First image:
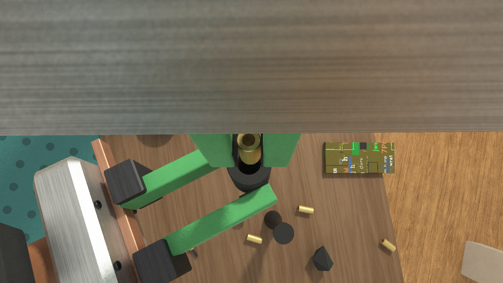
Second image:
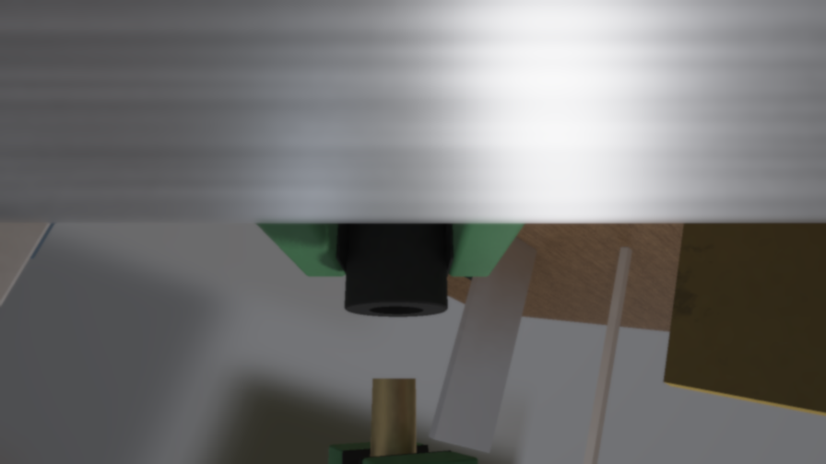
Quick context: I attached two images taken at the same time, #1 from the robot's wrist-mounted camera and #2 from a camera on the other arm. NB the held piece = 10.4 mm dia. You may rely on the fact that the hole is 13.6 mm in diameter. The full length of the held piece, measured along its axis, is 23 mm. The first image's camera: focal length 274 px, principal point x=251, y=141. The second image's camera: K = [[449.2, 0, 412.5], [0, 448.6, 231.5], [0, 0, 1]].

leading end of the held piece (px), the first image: x=250, y=154
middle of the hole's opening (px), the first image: x=249, y=162
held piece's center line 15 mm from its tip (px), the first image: x=249, y=145
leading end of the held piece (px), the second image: x=394, y=378
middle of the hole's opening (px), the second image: x=396, y=310
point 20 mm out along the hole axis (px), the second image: x=395, y=395
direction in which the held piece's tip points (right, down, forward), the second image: [0.00, -0.95, 0.31]
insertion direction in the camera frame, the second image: [0.00, -0.95, 0.31]
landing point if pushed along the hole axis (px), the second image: x=395, y=311
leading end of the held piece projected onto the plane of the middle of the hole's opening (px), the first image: x=251, y=162
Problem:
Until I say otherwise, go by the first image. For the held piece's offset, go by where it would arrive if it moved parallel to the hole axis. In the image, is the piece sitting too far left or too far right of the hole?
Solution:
Right
